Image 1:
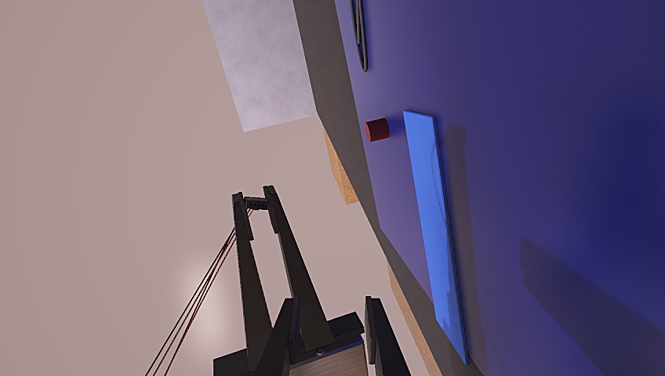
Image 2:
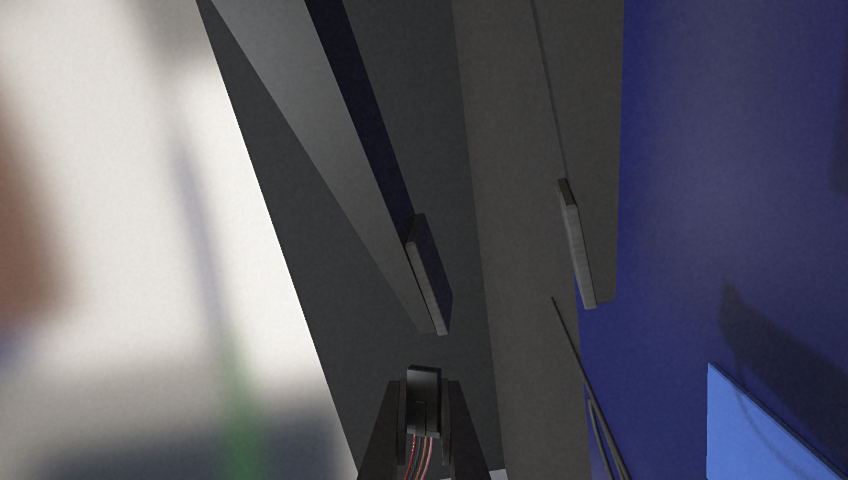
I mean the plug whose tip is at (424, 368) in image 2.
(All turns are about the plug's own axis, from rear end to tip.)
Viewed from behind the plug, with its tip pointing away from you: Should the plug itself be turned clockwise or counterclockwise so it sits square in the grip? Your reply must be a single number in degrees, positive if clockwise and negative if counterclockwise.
18
